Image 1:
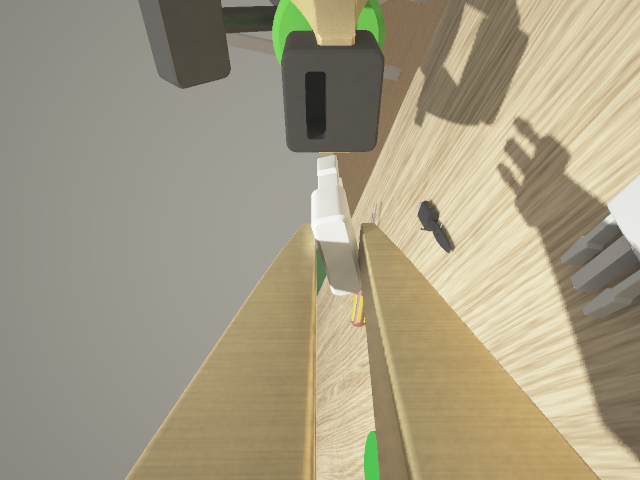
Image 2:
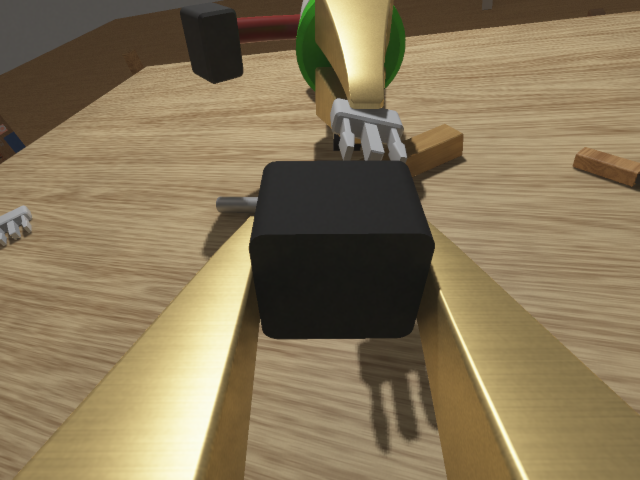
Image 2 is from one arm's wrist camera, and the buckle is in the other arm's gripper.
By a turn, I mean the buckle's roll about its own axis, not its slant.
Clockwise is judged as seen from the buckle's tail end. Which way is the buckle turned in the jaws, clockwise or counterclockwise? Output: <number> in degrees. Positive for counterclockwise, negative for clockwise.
13

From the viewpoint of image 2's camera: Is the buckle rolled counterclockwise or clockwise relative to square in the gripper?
clockwise

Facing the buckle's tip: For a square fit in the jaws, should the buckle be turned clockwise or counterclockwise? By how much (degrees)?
counterclockwise, 13°
